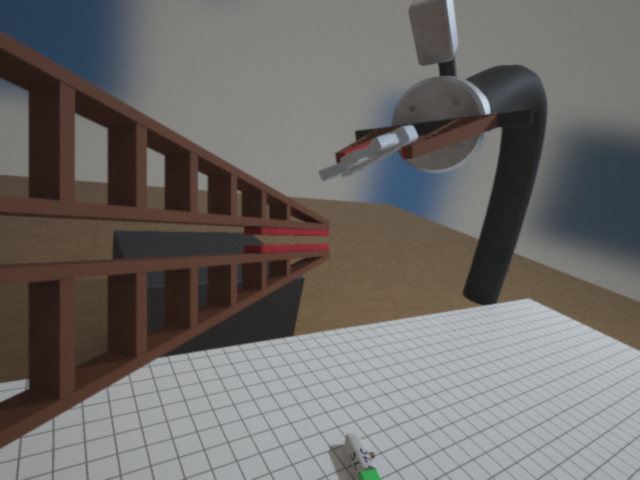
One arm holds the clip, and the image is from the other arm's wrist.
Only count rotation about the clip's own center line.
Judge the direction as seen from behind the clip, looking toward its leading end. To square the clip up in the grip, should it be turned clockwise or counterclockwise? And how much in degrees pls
Counterclockwise, 23 degrees
